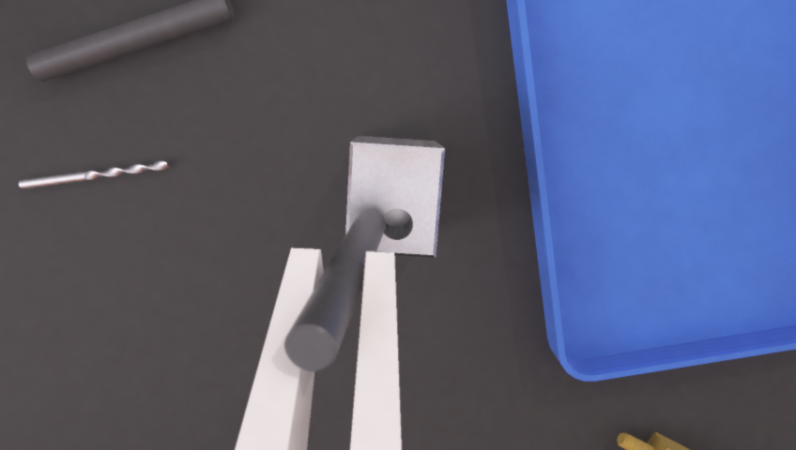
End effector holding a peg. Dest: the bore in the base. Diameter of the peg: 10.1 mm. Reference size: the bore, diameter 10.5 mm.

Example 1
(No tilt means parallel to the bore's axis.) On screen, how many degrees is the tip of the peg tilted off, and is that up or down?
5.9°, up
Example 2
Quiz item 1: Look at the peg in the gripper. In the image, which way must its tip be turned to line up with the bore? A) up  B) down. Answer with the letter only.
B
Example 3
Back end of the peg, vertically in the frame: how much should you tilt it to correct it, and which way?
5.9°, up
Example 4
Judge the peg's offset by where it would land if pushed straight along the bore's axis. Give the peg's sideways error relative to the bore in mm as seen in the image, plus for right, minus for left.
-8.5 mm
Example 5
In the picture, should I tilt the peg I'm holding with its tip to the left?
Yes
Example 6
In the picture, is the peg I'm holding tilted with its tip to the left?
No
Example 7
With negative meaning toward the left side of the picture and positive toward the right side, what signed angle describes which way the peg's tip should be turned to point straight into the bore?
-6.2°
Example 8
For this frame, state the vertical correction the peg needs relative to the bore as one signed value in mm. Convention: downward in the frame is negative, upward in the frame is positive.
-0.8 mm
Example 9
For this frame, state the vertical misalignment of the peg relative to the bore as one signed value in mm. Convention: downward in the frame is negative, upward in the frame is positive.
+0.8 mm
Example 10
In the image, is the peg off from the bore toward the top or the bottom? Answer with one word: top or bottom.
top
